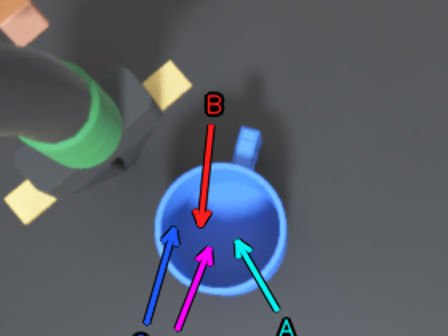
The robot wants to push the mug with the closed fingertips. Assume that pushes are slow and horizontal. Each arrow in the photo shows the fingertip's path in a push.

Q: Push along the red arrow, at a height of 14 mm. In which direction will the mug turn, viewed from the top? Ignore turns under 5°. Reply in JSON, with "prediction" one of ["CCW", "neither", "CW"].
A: {"prediction": "CCW"}
